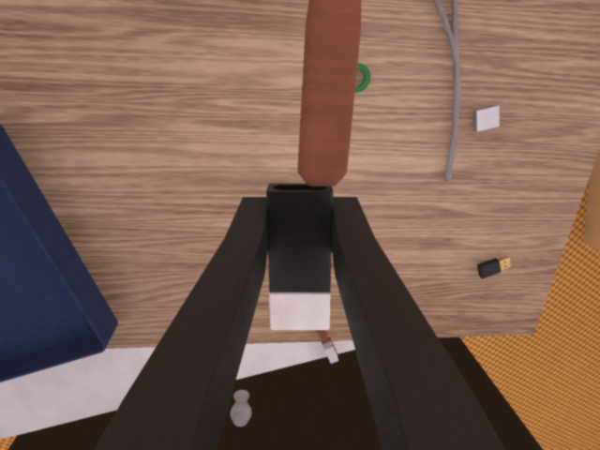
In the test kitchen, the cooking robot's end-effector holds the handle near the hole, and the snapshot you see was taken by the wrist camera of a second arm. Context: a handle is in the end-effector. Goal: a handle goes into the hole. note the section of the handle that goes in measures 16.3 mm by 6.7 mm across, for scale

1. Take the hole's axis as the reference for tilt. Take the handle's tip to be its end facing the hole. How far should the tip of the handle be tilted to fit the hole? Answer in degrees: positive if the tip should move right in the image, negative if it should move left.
+3°
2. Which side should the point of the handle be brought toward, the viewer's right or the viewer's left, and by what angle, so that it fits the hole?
The viewer's right, 3°
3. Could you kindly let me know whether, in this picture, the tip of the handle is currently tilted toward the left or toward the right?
The tip is tilted toward the left.
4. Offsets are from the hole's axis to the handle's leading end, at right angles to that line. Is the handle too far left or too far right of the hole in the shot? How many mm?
Right, 7.0 mm
